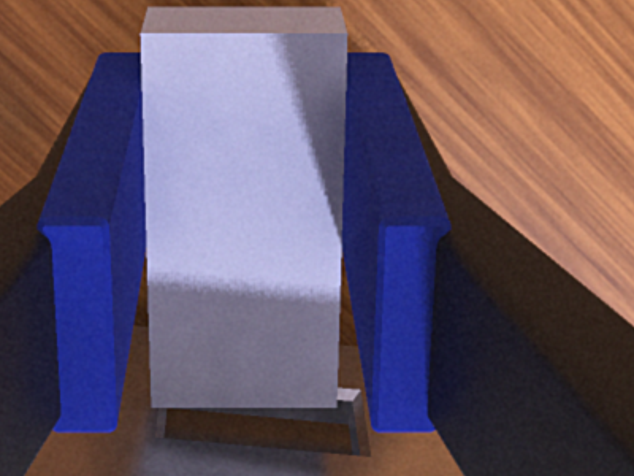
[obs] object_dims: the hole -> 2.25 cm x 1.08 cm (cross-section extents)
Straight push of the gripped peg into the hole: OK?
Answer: Not yet. Swing the gripped peg's rear end 6.1 deg to the right, pivoting on its tip. Move the gripped peg 2.6 mm to the right. Then slide it straight in.
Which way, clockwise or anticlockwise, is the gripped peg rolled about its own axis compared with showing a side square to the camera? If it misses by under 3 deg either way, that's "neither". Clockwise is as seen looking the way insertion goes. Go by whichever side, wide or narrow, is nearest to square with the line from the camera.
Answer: neither
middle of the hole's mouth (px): (262, 412)
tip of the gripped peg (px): (244, 383)
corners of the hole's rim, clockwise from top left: (170, 376), (353, 394), (361, 450), (164, 432)
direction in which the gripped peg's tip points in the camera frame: [0.00, 0.95, 0.31]
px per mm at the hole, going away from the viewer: 5.1
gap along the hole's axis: 3.7 mm
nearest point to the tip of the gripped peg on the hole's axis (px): (266, 385)
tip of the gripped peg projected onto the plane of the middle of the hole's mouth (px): (240, 410)
